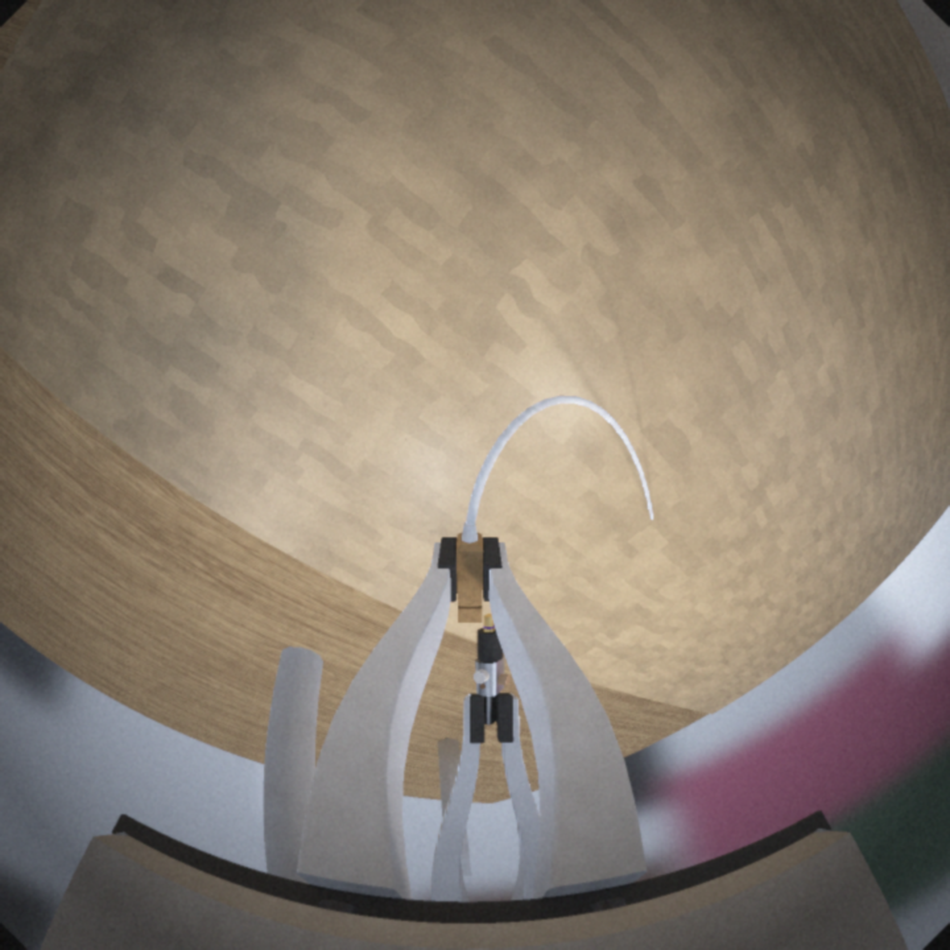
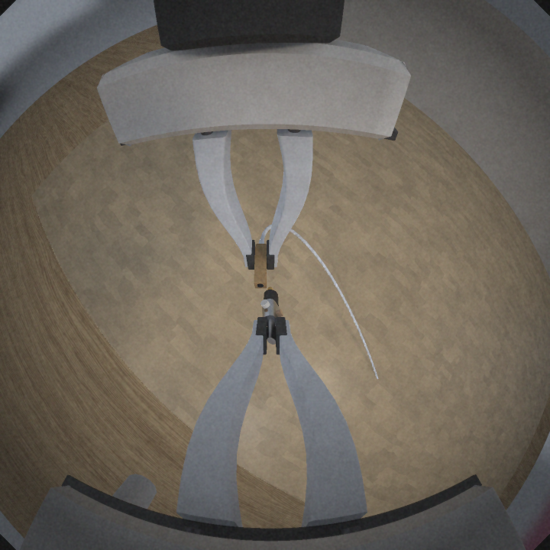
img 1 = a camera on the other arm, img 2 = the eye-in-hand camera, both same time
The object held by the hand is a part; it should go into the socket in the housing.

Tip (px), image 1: [489, 615]
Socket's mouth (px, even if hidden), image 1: [469, 613]
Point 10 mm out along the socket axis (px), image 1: [470, 630]
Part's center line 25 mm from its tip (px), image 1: [490, 670]
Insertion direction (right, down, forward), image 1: [0.00, -0.93, -0.37]
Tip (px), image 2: [270, 289]
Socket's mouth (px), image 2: [260, 285]
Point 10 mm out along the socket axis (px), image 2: [260, 297]
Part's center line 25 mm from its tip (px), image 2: [271, 312]
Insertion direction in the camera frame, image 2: [0.00, -0.91, 0.42]
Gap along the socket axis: 2.7 mm
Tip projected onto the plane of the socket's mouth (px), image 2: [270, 286]
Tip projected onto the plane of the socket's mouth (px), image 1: [490, 610]
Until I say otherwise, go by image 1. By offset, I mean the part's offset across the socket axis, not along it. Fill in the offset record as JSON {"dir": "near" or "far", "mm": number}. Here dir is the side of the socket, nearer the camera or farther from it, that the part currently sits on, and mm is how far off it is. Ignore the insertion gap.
{"dir": "far", "mm": 2.2}
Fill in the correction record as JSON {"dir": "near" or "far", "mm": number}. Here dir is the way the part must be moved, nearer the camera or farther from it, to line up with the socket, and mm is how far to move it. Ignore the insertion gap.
{"dir": "near", "mm": 2.2}
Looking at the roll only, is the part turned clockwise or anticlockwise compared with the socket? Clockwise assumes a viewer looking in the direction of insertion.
Anticlockwise
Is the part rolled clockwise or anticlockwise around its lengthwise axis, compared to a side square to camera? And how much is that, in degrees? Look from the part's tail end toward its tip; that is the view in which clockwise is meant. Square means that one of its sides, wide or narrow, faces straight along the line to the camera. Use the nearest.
Hard to tell from this view: probably between 11° anticlockwise and 41° anticlockwise. I'd look again from closer, or from another side.
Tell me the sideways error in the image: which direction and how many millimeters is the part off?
Right, 8.2 mm
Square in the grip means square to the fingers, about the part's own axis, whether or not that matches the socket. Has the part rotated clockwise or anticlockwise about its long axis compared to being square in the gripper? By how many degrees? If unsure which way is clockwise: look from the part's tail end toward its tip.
Can't tell exactly from this view: probably between 12° anticlockwise and 41° anticlockwise. A closer look or another angle would help.
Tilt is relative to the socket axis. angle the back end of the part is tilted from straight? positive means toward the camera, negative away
+29°
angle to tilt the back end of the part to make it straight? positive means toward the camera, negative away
-29°
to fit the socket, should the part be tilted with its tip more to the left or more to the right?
right
